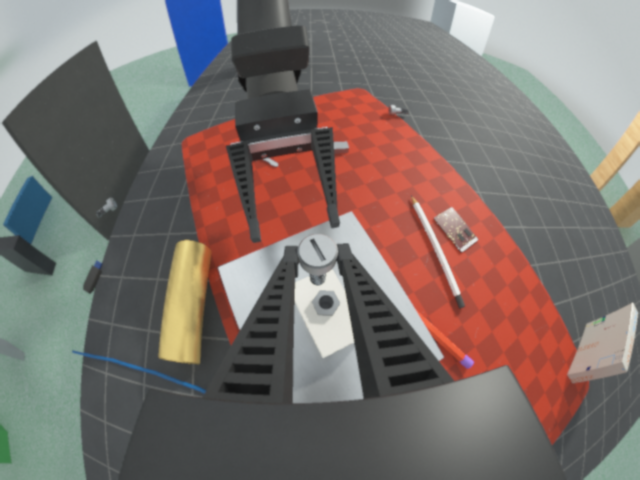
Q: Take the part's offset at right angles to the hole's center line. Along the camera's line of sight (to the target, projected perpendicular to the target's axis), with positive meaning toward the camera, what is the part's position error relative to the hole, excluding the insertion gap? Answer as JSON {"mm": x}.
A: {"mm": -6.9}
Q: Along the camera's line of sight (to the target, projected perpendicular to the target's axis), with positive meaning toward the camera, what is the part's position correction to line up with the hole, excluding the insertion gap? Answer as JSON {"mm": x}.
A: {"mm": 6.9}
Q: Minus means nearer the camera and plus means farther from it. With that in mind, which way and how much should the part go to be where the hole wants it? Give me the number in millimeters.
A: -6.9 mm
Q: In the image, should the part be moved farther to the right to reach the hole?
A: Yes
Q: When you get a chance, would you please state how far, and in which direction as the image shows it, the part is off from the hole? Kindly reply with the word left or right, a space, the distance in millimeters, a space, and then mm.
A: left 6.1 mm
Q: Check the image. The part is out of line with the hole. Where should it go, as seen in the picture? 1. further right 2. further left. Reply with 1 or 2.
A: 1
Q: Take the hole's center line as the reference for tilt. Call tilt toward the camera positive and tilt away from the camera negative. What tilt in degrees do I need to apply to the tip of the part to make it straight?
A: -2°
